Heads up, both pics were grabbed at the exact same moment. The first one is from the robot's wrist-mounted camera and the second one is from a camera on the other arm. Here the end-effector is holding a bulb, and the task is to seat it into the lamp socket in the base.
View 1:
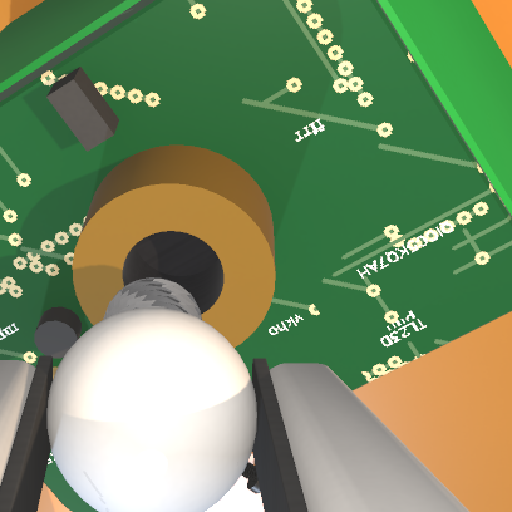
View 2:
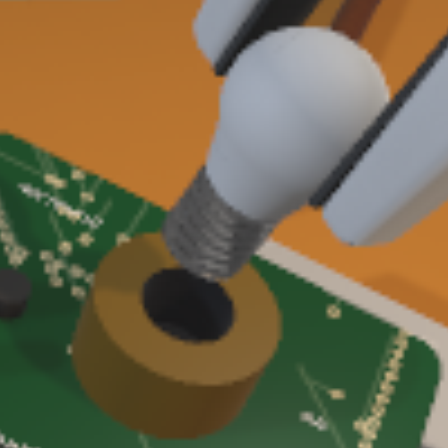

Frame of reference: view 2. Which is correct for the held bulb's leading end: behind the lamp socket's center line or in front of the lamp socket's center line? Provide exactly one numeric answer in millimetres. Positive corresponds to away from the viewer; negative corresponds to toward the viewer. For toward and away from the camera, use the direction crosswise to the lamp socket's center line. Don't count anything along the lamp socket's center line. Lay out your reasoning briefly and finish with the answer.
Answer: View 2: leading end at (200, 246), lamp socket at (188, 304)
View 1: leading end at (153, 323), lamp socket at (173, 276)
Let g be the gap along the axis, d the offset away from view 2's camera, and s the offset to the right in view 2
s ≈ -1.7 mm
In view 2 it looks 7.4 mm out along the axis: 0.69 g + 0.73 d + 0.01 s = 7.4
In view 1 it looks 5.8 mm out along the axis: 0.49 g - 0.61 d - 0.62 s = 5.8
Solving: g = 10.3 mm, d = 0.5 mm
Answer: 0.5

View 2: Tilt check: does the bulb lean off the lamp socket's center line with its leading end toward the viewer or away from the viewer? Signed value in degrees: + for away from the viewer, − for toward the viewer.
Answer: -6

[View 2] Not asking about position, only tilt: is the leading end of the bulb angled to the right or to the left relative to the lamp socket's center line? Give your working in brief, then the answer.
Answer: Leading end at (200, 246)
30 mm back along its center line: (329, 81)
If it were straight, that would be at (278, 70)
The difference has a component of 51.2 px to the right
At about 8.9 px/mm, that's 51.2 / 8.9 = 5.8 mm
Its rear end leans asin(5.8 / 30) = 11° that way, so its leading end points to the left
Answer: Left
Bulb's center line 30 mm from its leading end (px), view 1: (151, 438)
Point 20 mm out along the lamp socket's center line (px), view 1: (159, 365)
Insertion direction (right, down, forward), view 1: [0.08, -0.36, 0.93]
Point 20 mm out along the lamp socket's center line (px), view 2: (235, 202)
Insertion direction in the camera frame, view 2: [-0.25, 0.60, 0.76]
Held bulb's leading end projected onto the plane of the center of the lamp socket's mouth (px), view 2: (178, 297)
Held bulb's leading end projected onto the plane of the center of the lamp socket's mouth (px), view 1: (160, 280)
